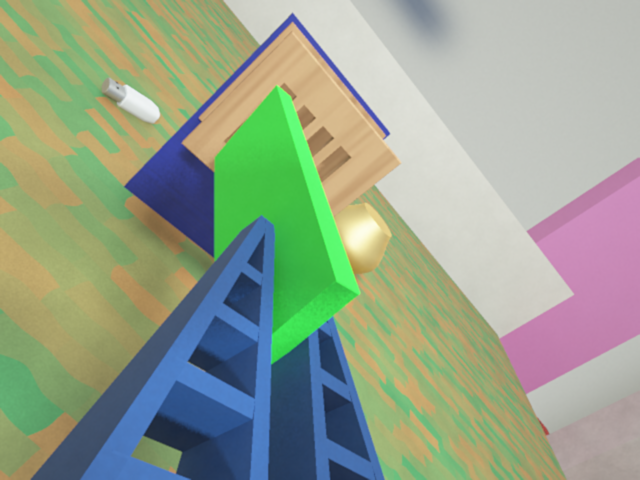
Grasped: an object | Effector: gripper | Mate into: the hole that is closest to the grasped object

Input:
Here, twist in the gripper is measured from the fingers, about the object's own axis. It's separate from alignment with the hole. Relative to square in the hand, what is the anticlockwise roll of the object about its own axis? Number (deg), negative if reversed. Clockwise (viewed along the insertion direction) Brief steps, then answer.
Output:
Across its tip, its midline runs from [221, 161] to [283, 90]
Square in the fingers, that would run from [218, 159] to [286, 93]
So it's rolled about 5° anticlockwise
Answer: 5

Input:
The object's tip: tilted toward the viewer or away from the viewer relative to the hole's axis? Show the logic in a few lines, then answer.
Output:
Tip at [251, 127]
50 mm back along its center line: [264, 215]
If it were straight, that would be at [233, 191]
The difference has a component of 17.4 px away from the viewer
At about 3.72 px/mm, that's 17.4 / 3.72 = 4.7 mm
Its tail end leans asin(4.7 / 50) = 5° that way, so its tip points toward the viewer
Answer: toward

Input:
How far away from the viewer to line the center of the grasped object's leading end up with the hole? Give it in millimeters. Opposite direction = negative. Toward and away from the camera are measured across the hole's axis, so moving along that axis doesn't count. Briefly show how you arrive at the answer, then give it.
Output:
Tip at [251, 127], hole at [258, 120]
Gap along the axis ≈ 20.2 mm
Pushed straight in, it lands at [255, 111]
Its miss has a component of 7.7 px toward the viewer
Scale that way ≈ 2.63 px/mm
Offset = 7.7 / 2.63 = 2.9 mm
Answer: 2.9

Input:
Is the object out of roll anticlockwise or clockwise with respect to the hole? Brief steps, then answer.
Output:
Across its tip, its midline runs from [221, 161] to [283, 90]
Matched to the hole, that would run from [218, 159] to [286, 93]
So it's rolled about 5° anticlockwise
Answer: anticlockwise

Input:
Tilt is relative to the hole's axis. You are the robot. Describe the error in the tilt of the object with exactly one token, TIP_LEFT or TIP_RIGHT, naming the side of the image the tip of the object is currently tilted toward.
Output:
TIP_LEFT

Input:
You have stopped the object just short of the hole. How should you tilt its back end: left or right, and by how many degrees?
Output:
Left, 10°
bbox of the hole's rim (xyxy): [221, 82, 297, 155]
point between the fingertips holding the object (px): [279, 245]
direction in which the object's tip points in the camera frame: [-0.19, -0.63, 0.76]
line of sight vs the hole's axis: 16 deg
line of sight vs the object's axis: 25 deg
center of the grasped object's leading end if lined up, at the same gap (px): [254, 137]
